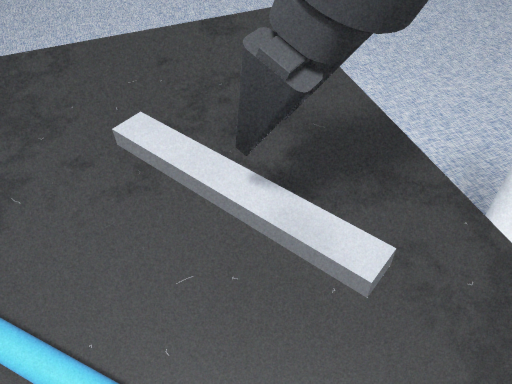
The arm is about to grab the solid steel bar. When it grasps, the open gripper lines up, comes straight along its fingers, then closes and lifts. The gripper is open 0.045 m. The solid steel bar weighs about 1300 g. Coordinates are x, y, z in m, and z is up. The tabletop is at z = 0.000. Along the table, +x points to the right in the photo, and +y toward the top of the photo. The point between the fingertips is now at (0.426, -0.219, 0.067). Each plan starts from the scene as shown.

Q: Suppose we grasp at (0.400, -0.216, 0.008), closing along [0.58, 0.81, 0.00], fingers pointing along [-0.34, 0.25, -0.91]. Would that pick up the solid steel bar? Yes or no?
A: Yes

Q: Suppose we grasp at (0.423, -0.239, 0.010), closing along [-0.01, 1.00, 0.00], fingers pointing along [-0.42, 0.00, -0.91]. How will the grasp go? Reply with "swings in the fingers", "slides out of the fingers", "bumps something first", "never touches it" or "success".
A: bumps something first

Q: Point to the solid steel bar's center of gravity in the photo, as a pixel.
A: (233, 187)

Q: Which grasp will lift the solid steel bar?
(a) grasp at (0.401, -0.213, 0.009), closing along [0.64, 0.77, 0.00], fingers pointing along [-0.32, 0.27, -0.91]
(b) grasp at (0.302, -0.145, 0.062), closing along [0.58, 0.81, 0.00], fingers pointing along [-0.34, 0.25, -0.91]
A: (a)
